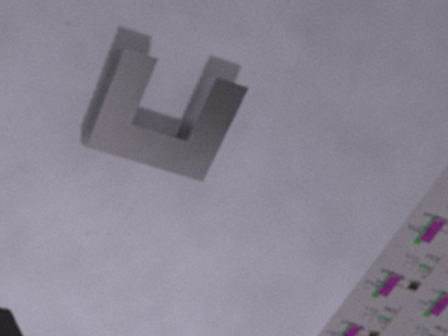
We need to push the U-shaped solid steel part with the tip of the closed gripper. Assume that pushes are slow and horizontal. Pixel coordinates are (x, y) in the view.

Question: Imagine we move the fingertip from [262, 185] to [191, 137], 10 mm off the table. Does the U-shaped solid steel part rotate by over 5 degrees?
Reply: No.
